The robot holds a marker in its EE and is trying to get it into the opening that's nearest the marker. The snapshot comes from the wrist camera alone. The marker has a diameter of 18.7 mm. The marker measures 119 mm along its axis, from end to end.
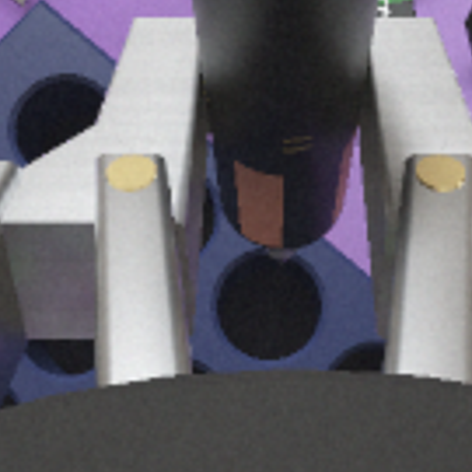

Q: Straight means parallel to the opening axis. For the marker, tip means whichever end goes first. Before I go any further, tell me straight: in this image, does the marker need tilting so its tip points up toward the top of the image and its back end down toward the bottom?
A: Yes
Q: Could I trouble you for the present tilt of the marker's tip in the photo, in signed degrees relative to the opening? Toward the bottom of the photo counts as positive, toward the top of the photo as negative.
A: +9°
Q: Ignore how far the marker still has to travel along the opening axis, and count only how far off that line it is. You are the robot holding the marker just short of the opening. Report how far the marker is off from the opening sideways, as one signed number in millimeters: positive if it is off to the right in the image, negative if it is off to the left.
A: +2.2 mm
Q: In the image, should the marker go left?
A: Yes
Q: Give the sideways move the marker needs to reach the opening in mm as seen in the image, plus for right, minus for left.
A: -2.2 mm
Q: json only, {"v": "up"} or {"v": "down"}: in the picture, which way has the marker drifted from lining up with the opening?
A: {"v": "up"}
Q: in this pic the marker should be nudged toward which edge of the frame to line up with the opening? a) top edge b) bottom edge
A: b
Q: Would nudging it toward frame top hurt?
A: Yes
